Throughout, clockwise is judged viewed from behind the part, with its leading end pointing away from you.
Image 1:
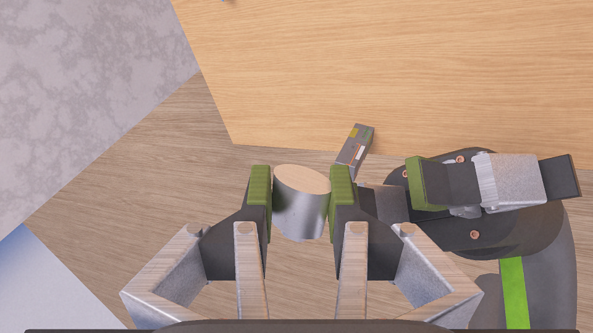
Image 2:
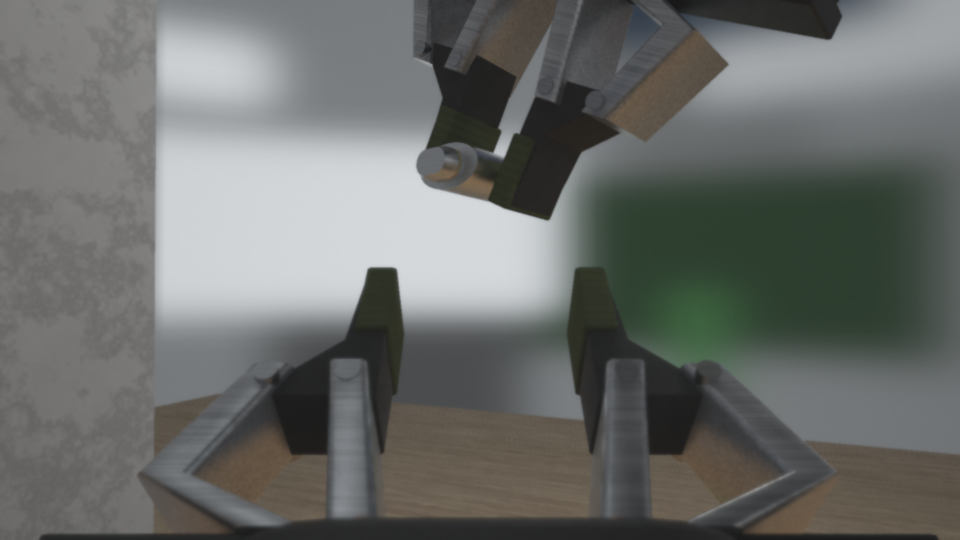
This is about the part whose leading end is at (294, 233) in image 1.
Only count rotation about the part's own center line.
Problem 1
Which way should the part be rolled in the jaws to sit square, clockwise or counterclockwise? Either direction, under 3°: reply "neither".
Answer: counterclockwise
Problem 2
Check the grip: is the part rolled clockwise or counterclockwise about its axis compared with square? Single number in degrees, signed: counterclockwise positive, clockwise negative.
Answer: -23.9
